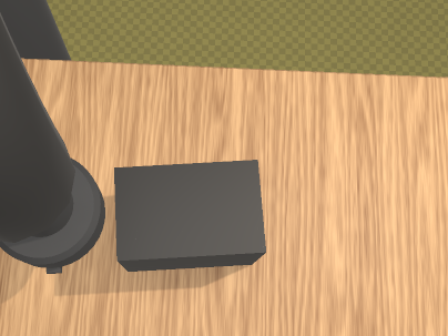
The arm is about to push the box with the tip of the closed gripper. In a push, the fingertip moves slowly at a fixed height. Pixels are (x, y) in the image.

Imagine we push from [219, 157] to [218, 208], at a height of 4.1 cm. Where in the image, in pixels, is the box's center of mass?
[188, 219]

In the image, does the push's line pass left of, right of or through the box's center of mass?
Right of it

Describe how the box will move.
It slides, and turns clockwise by about 20° (seen from above).
